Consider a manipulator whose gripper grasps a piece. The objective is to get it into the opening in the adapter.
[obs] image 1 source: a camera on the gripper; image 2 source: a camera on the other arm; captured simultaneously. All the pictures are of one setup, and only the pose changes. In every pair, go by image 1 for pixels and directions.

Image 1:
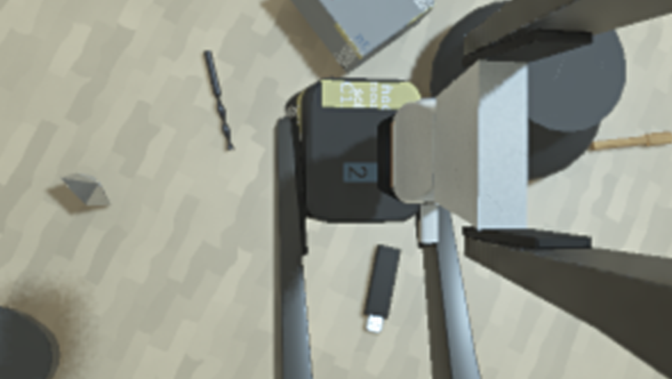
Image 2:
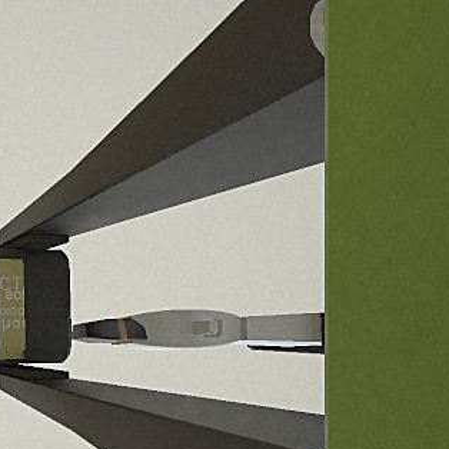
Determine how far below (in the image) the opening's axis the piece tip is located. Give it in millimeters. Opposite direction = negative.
0.0
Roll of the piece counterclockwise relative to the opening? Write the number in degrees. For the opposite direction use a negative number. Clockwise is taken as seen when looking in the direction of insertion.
0
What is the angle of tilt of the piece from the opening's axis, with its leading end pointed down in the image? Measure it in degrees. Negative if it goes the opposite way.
0
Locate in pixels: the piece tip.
[395, 155]
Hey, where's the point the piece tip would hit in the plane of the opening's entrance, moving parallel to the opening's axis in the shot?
[388, 156]
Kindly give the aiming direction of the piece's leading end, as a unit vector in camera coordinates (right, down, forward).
[-0.28, 0.01, 0.96]

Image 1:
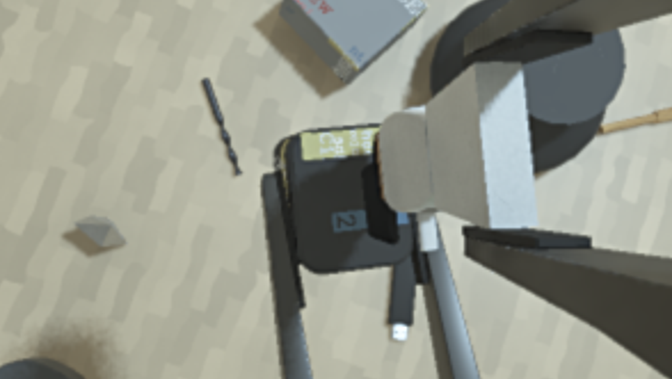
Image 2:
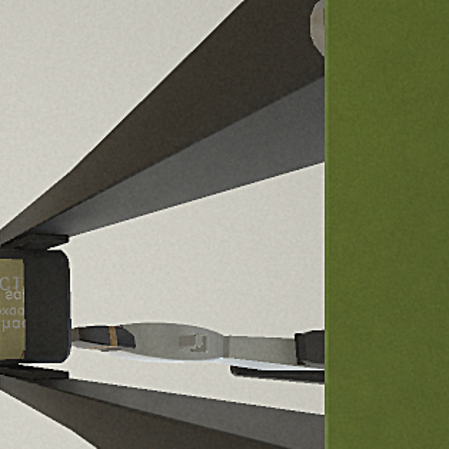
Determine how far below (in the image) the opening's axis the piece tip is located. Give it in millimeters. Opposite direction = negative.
-8.5
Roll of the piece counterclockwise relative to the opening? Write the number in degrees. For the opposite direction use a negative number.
-1
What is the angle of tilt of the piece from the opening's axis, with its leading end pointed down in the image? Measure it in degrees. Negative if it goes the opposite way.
3
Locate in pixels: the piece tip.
[381, 167]
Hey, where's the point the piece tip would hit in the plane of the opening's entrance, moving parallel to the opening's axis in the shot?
[375, 167]
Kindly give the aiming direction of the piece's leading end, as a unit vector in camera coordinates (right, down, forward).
[-0.34, 0.05, 0.94]

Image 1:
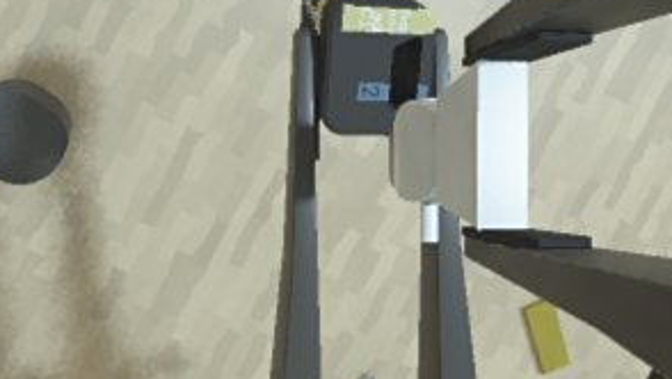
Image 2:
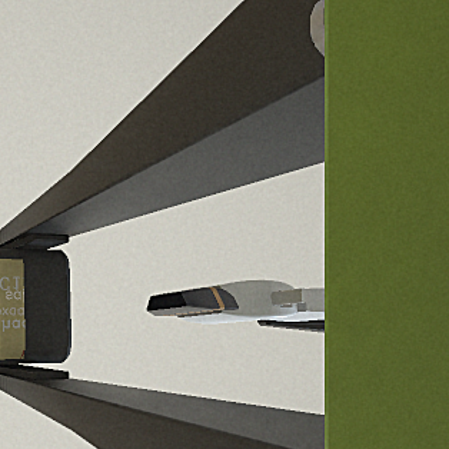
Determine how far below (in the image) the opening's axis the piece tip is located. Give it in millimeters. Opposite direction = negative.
11.6
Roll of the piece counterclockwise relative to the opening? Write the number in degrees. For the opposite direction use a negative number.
0
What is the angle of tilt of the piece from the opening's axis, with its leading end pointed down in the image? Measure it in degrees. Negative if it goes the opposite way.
20
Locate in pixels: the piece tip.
[396, 154]
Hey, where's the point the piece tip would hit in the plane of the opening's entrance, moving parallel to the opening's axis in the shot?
[372, 122]
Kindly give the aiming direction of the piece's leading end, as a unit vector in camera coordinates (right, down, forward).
[-0.28, 0.01, 0.96]

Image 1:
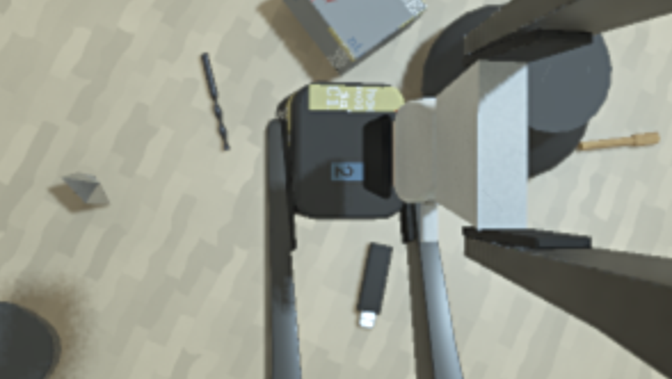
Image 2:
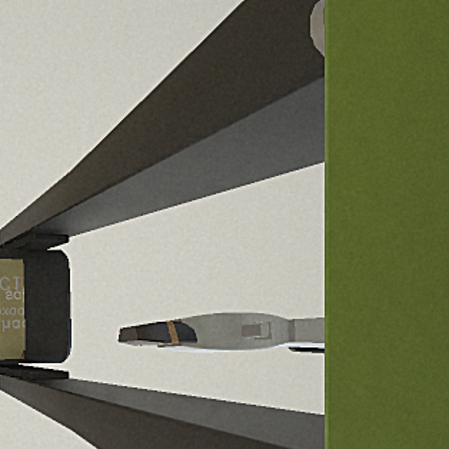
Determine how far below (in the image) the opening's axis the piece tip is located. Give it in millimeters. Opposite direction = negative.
0.0
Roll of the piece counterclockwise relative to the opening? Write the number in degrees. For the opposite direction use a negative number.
0
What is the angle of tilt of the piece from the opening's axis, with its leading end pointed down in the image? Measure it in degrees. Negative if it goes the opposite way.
0
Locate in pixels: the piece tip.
[396, 154]
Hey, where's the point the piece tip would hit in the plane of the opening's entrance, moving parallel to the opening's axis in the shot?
[377, 156]
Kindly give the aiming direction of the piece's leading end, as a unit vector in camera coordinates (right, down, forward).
[-0.28, 0.01, 0.96]

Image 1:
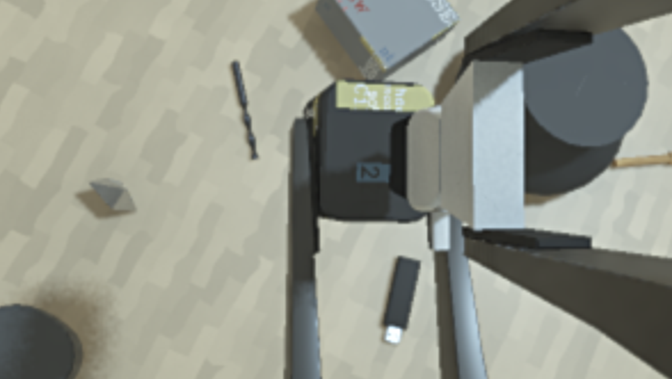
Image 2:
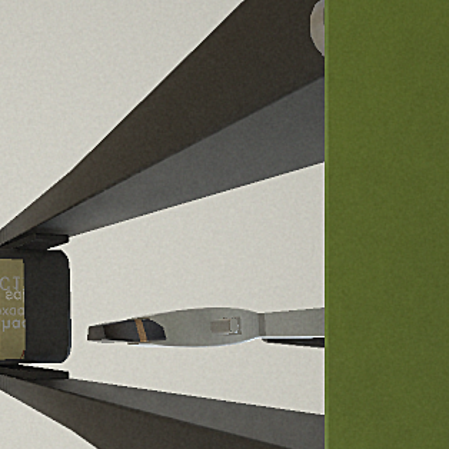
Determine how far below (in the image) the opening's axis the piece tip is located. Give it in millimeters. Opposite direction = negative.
2.6
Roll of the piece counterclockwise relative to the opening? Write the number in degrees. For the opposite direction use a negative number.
2
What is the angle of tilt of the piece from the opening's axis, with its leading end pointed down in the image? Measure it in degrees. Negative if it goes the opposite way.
1
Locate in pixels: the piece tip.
[413, 166]
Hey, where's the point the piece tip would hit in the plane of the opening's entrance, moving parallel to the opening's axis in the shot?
[403, 167]
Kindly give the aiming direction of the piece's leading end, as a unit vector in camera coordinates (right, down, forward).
[-0.22, 0.05, 0.98]
